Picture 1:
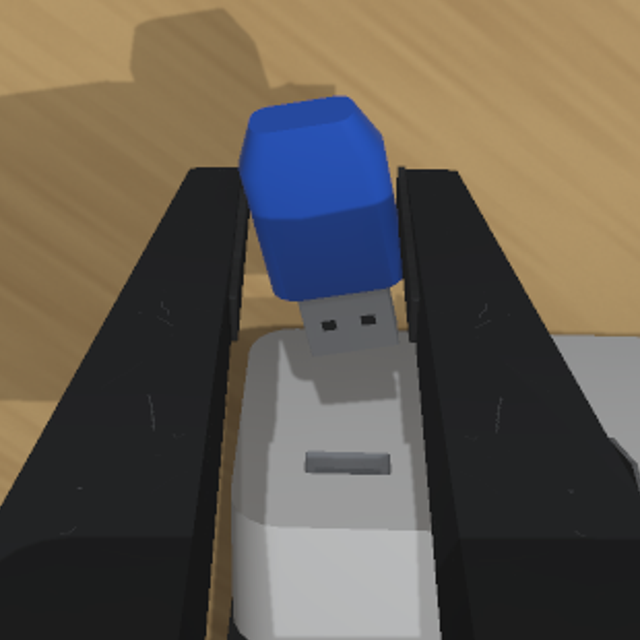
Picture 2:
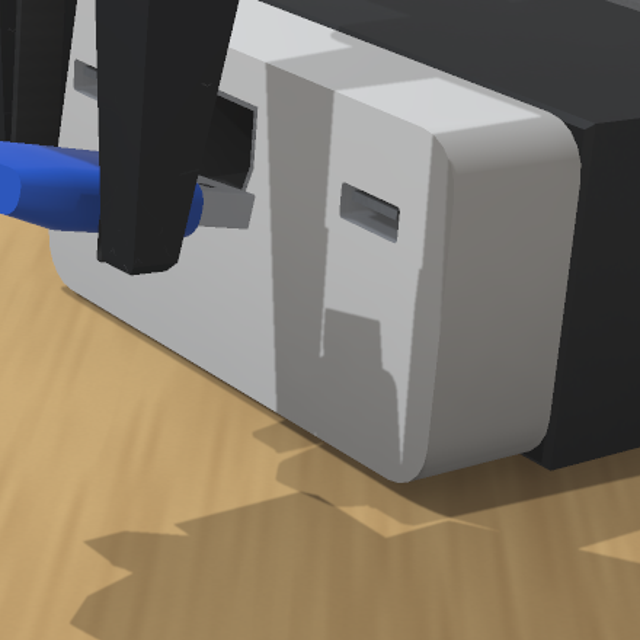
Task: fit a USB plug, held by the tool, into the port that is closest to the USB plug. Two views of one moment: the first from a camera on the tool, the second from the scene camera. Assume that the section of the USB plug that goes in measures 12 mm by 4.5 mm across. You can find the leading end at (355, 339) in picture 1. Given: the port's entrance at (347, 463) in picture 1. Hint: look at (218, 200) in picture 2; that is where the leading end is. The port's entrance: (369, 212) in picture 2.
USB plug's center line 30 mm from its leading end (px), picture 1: (315, 173)
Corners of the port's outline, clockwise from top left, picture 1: (305, 451), (390, 453), (391, 475), (304, 473)
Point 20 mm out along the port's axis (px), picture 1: (350, 348)
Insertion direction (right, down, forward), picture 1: [-0.01, 0.91, 0.41]
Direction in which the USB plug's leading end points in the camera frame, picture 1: [0.18, 0.78, 0.60]
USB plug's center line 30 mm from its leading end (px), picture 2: (42, 186)
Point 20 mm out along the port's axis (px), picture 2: (246, 230)
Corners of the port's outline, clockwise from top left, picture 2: (342, 181), (400, 207), (396, 244), (338, 216)
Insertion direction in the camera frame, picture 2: [0.75, -0.17, 0.64]
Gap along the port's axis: 24.3 mm
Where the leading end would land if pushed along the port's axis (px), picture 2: (369, 179)
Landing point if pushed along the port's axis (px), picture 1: (351, 482)
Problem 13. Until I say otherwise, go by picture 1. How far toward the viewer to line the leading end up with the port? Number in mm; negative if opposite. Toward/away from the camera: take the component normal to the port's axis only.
-4.4
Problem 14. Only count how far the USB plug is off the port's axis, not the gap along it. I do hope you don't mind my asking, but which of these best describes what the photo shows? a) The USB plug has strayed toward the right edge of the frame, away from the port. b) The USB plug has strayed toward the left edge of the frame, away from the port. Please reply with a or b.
a
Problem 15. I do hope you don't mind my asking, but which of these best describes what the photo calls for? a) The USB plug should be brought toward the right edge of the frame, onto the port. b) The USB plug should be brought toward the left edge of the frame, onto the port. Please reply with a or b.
b
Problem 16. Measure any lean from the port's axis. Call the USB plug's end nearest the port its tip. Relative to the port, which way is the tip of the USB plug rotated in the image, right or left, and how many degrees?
Right, 11 degrees
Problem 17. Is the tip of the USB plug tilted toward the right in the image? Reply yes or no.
yes
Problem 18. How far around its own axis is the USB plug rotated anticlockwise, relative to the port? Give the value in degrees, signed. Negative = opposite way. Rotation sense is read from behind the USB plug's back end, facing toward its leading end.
+2
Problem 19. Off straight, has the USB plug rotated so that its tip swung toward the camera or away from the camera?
Away from the camera
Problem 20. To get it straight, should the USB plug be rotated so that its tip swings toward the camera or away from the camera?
Toward the camera
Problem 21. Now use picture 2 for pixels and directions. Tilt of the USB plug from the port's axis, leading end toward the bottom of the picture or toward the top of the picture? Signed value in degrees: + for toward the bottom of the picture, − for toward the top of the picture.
+8
